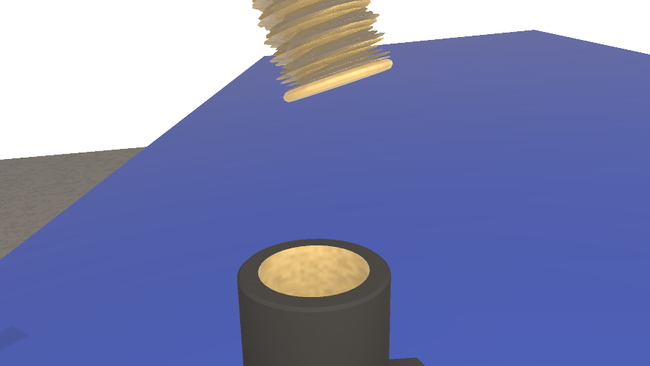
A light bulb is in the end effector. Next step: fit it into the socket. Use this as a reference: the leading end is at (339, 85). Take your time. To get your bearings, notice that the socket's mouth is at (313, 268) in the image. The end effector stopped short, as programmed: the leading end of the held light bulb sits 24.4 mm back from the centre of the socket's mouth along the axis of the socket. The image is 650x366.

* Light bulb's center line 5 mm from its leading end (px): (326, 44)
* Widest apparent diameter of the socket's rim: 111 px
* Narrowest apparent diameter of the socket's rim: 51 px
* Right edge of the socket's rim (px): (369, 267)
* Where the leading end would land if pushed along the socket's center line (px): (340, 270)

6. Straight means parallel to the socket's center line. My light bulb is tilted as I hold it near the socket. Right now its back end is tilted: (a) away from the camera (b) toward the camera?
a

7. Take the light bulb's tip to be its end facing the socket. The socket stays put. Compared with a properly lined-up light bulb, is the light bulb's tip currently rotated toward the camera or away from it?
The tip is rotated 11° toward the camera.

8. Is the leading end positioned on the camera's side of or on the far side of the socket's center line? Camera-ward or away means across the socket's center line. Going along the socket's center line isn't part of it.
Camera's side

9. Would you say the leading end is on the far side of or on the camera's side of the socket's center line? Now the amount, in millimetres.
0.7 mm to the camera's side

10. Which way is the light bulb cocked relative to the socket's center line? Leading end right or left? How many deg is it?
17° right

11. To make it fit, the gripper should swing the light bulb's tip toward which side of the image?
Left
